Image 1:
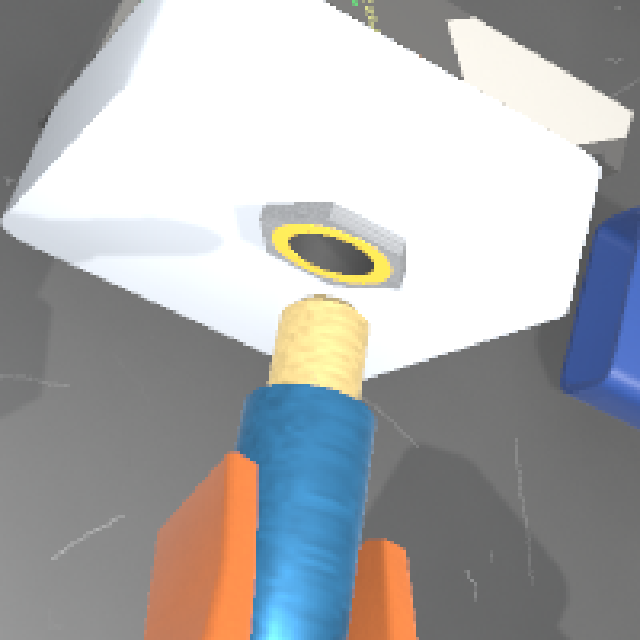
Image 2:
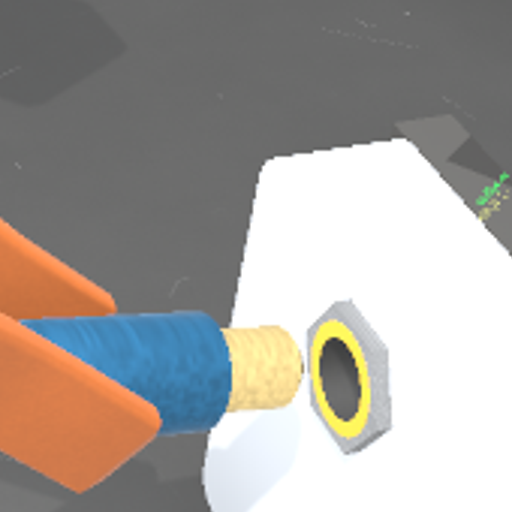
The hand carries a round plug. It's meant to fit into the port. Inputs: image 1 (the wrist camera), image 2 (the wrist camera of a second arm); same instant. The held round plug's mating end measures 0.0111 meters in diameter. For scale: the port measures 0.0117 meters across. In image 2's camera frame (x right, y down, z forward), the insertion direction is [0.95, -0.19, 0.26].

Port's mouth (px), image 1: [331, 254]
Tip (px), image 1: [326, 311]
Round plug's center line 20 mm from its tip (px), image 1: [301, 462]
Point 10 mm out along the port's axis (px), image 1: [308, 324]
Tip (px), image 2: [286, 366]
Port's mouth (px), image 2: [339, 379]
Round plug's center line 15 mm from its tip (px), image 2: [191, 372]
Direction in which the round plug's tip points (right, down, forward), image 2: [0.90, -0.08, 0.44]
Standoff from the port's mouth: 9.0 mm
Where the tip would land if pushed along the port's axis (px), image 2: [346, 354]
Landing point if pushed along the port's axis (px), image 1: [348, 247]
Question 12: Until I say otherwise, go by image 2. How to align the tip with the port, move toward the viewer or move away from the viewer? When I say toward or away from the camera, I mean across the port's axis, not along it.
Away
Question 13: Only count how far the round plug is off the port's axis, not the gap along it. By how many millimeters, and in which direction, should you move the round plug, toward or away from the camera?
3.2 mm away from the camera
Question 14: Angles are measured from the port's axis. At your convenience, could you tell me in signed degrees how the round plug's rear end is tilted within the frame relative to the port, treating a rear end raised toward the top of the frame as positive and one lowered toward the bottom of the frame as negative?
+6°
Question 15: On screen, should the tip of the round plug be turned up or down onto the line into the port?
up
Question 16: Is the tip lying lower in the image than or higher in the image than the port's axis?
Higher
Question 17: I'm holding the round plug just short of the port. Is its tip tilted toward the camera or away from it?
Away from the camera.
